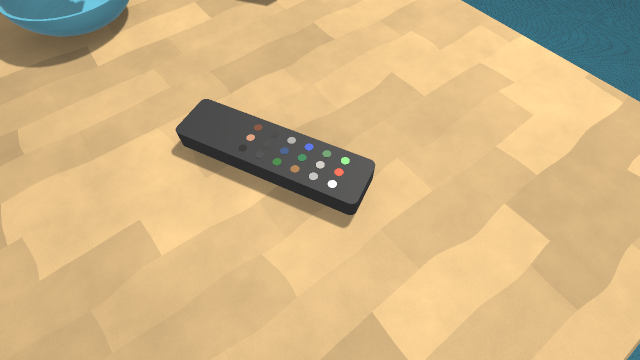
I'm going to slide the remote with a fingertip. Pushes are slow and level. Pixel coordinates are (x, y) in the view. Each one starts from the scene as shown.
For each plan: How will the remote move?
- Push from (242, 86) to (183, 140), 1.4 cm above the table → It slides, and turns counterclockwise by about 25° (seen from above).
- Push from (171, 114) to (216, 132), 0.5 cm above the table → It slides along with almost no turn.
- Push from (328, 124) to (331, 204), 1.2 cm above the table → It slides, and turns clockwise by about 30° (seen from above).
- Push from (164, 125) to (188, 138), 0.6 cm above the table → It slides along with almost no turn.
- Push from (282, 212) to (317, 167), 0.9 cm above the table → It slides, and turns counterclockwise by about 25° (seen from above).
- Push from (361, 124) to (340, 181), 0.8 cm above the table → It slides, and turns clockwise by about 15° (seen from above).
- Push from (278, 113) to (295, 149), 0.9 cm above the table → It slides, and turns clockwise by about 10° (seen from above).
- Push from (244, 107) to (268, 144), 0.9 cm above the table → It slides, and turns counterclockwise by about 10° (seen from above).
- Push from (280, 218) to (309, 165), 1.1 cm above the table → It slides, and turns counterclockwise by about 20° (seen from above).
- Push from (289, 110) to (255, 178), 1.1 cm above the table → It slides, and turns counterclockwise by about 30° (seen from above).
